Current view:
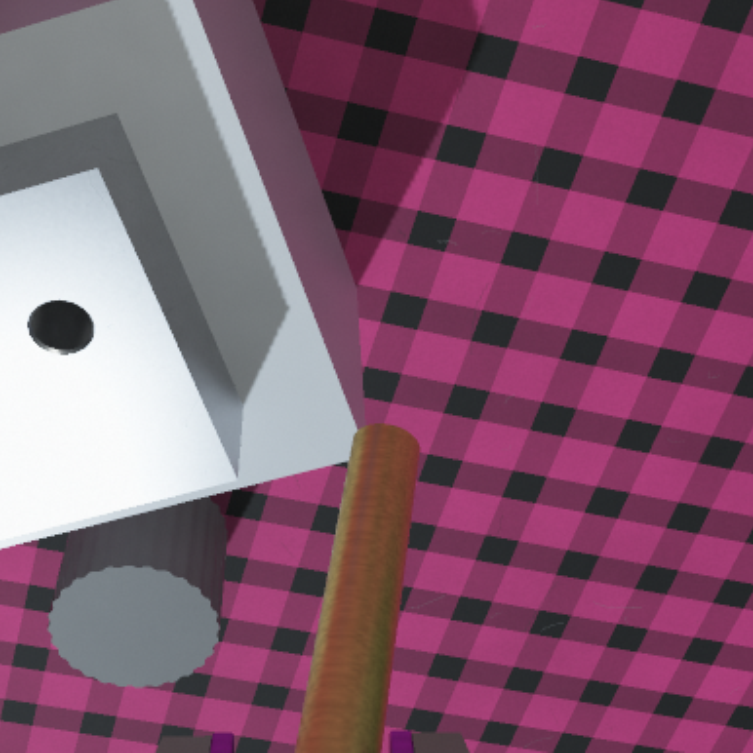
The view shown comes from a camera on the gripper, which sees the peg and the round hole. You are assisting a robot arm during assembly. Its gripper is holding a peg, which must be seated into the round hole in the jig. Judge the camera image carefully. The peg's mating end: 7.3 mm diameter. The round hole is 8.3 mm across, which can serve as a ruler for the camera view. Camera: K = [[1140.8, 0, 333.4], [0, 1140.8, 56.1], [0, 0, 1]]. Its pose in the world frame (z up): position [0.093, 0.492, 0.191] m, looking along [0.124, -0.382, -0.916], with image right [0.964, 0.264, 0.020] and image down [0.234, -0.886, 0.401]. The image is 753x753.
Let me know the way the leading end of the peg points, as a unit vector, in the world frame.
[0.13, 0.24, -0.96]
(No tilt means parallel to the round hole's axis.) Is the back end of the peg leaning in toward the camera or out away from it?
away
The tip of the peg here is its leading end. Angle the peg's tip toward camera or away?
away
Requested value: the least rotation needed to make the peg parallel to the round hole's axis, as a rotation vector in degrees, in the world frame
[-14, 8, 0]
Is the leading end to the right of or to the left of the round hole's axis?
Right
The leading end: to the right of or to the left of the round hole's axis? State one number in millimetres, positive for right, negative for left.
41
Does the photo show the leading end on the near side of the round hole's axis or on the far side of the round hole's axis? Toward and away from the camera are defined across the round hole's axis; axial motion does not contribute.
Near side
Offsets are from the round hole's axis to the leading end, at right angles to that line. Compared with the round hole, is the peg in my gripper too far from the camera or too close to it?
It's too close to the camera.
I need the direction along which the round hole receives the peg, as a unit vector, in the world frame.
[0.00, 0.00, -1.00]
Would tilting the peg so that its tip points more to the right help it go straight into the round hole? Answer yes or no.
no
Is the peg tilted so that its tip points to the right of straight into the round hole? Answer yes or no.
yes
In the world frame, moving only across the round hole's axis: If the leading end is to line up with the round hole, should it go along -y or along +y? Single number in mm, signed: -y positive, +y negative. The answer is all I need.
20
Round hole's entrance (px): (61, 327)
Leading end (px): (386, 445)
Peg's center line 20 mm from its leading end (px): (358, 625)
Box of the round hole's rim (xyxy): [30, 302, 91, 352]
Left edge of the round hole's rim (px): (30, 324)
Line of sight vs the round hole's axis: 38.5°
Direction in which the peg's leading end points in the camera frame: [0.17, -0.56, 0.81]
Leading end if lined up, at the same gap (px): (1, 514)
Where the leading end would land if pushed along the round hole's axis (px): (370, 269)
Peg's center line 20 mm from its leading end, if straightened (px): (399, 601)
